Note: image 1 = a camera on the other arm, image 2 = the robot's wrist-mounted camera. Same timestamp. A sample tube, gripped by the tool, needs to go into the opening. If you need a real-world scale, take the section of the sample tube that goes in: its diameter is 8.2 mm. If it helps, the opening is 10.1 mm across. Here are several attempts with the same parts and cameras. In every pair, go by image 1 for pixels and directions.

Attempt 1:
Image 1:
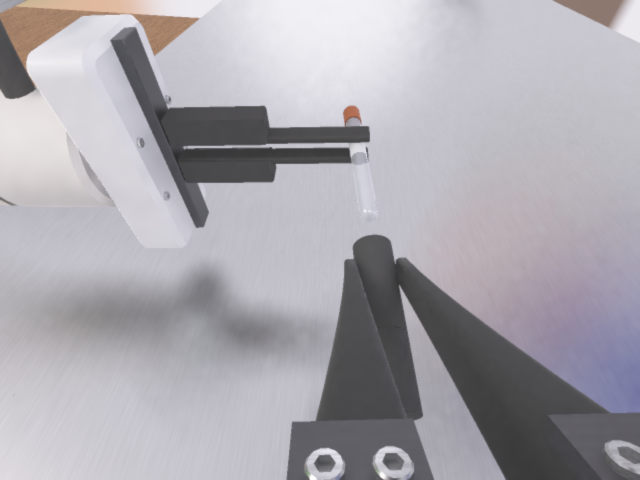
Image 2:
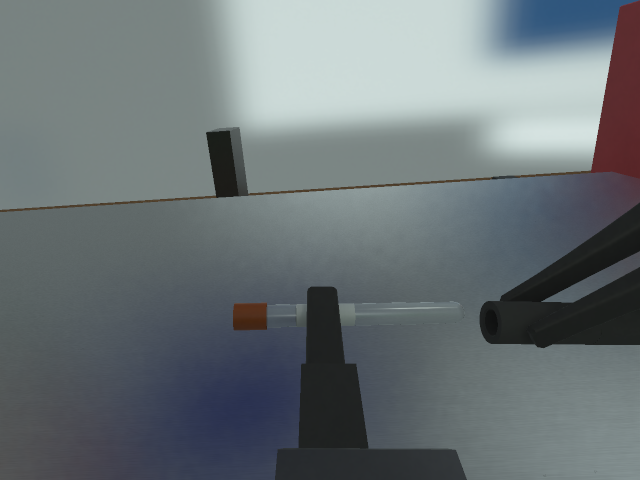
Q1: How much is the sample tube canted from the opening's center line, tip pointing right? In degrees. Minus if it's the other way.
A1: +1
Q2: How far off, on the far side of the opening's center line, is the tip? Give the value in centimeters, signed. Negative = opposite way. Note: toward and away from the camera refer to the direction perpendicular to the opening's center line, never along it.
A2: -0.44
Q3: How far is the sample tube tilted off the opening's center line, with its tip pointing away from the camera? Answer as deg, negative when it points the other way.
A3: -1
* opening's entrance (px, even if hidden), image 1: [371, 246]
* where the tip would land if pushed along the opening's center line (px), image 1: [372, 240]
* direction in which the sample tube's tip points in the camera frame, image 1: [0.04, 0.76, -0.64]

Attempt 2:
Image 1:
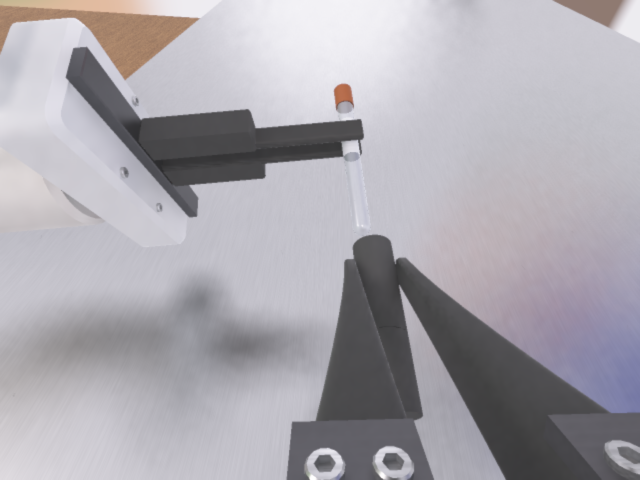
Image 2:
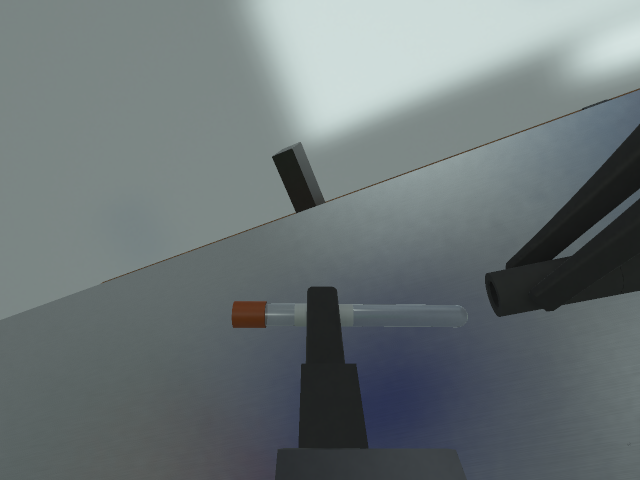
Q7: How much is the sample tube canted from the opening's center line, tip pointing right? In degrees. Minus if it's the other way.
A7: +1
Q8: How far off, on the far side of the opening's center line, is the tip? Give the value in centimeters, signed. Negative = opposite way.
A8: +0.49
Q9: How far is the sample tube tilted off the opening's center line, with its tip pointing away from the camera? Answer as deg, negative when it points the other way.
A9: +16
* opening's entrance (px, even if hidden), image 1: [371, 246]
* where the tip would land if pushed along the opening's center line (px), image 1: [365, 254]
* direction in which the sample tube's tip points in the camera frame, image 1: [0.08, 0.92, -0.38]

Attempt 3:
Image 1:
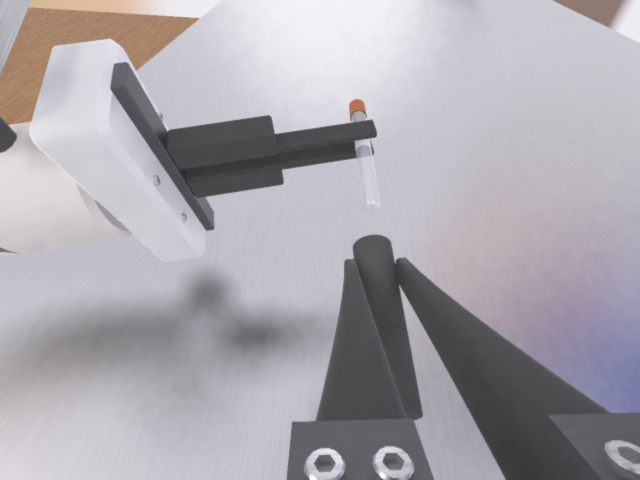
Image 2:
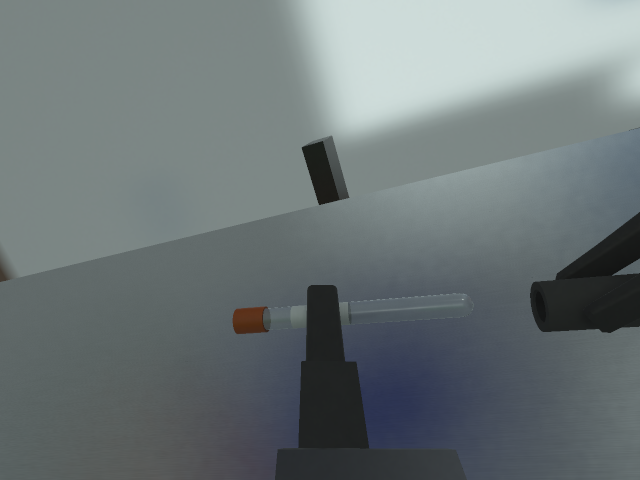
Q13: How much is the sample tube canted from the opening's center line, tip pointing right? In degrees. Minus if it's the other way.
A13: 0
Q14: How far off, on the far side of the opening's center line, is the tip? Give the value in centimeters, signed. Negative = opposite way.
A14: -0.06
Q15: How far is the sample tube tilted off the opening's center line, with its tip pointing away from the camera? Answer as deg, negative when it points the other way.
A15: 0
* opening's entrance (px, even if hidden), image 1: [371, 246]
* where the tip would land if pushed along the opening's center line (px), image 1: [378, 245]
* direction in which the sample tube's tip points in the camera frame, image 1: [0.02, 0.78, -0.62]

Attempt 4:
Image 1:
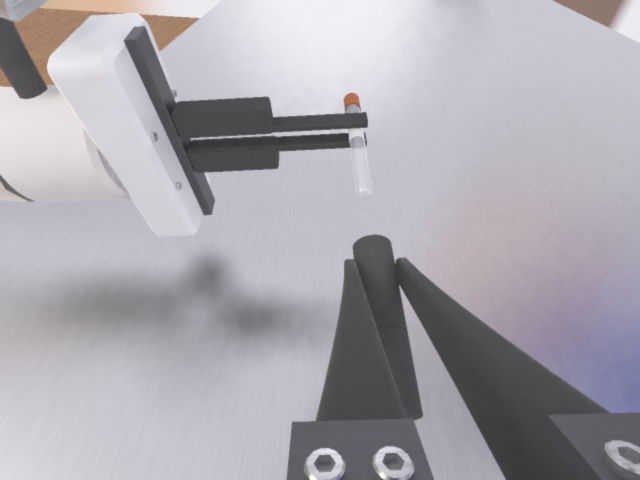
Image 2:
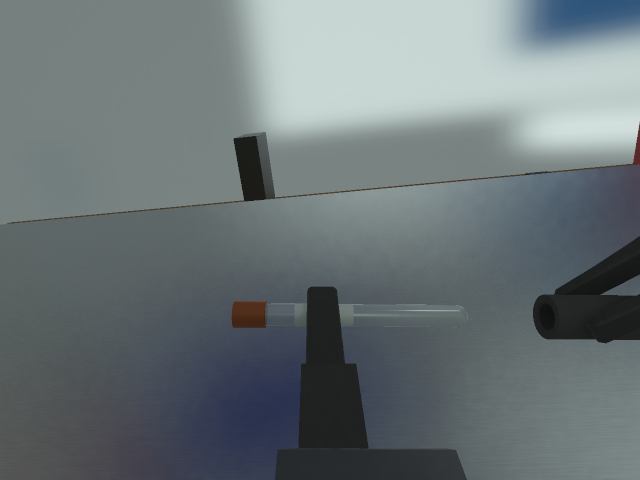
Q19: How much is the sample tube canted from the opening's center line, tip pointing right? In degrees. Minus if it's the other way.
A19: 0
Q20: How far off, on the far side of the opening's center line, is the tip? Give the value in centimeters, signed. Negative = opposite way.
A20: 0.00
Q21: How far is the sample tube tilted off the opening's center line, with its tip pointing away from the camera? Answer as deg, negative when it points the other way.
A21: 0
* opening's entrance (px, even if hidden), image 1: [371, 246]
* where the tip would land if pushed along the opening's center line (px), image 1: [371, 246]
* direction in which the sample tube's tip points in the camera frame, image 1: [0.02, 0.78, -0.62]

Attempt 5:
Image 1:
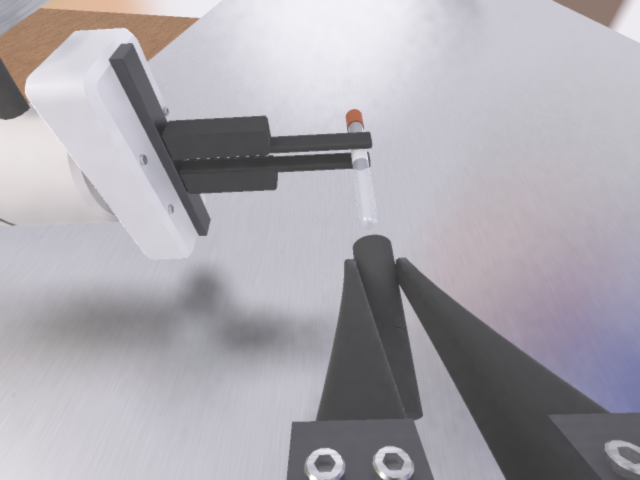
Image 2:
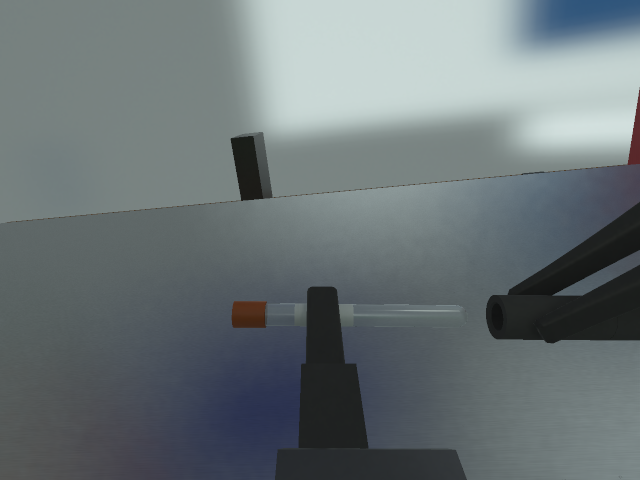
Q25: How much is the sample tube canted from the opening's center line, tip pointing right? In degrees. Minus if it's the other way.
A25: 0
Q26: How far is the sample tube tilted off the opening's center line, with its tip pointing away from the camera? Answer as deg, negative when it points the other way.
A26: 0
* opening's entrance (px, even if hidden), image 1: [371, 246]
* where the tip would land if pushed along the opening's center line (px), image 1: [372, 246]
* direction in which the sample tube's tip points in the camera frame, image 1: [0.02, 0.78, -0.62]

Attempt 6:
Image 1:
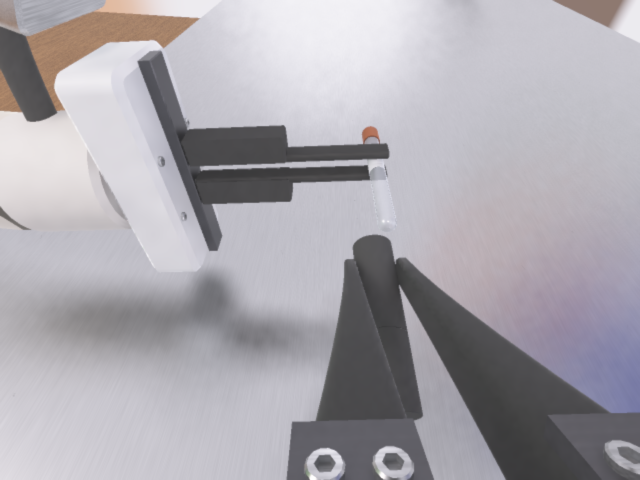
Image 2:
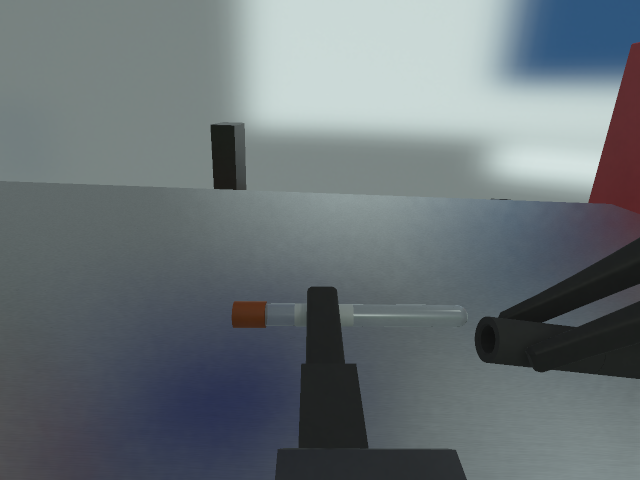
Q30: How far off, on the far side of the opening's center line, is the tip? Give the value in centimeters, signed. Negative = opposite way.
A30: -0.27
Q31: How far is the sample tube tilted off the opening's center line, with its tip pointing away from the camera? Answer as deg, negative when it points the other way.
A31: -8
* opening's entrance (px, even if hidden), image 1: [371, 246]
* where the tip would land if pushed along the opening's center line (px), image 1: [390, 240]
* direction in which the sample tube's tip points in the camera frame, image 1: [-0.01, 0.69, -0.73]
